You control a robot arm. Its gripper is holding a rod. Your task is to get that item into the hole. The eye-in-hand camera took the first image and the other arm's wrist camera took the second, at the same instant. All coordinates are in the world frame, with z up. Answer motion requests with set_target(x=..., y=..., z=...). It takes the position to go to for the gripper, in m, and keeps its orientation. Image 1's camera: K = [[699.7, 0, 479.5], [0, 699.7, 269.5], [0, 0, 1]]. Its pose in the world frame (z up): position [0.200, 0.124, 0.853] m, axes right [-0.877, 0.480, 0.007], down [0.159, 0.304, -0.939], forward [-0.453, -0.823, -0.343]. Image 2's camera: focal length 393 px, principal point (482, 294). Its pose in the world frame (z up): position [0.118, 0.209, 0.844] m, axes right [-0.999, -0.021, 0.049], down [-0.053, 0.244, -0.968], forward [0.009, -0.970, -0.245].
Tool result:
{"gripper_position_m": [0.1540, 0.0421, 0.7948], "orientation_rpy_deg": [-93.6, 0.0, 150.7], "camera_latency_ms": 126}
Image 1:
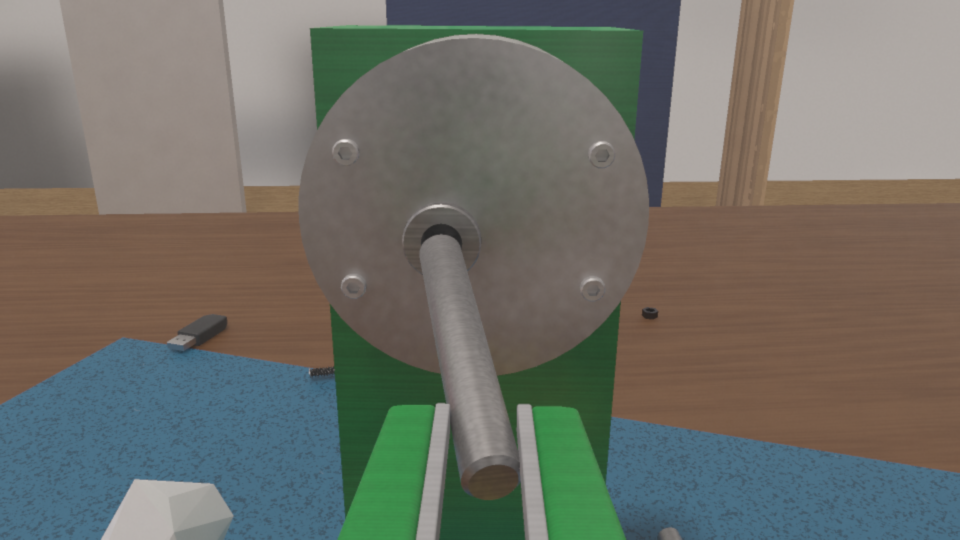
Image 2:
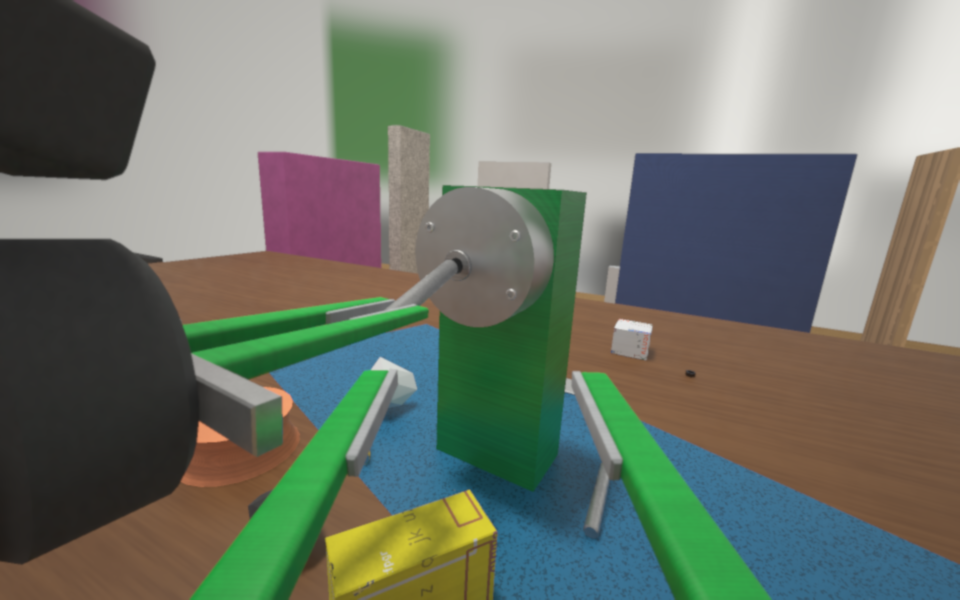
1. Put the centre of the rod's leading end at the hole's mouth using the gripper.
set_target(x=0.1514, y=0.0376, z=0.7948)
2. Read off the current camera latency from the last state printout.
126 ms
